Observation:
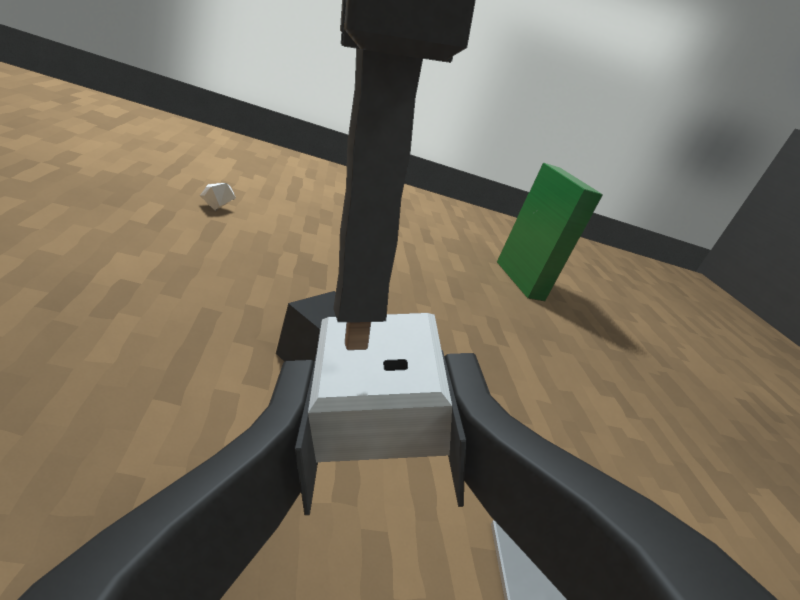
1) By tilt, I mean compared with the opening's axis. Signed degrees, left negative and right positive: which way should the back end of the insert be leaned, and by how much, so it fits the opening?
-9°
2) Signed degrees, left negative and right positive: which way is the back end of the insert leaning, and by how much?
+9°
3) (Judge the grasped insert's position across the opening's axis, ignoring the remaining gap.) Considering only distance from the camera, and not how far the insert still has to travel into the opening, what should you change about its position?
Move it farther from the camera
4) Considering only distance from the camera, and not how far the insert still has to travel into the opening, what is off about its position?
It is too close to the camera
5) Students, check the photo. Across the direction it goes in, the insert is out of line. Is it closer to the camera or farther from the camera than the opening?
Closer
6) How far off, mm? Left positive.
7.6 mm
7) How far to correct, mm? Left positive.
-7.6 mm
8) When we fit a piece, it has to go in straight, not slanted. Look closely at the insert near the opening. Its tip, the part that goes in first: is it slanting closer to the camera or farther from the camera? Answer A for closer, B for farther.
A
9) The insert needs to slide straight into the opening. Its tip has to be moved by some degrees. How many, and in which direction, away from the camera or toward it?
5 degrees, away from the camera.
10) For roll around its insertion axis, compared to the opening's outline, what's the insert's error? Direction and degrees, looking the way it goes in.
Counterclockwise 12°
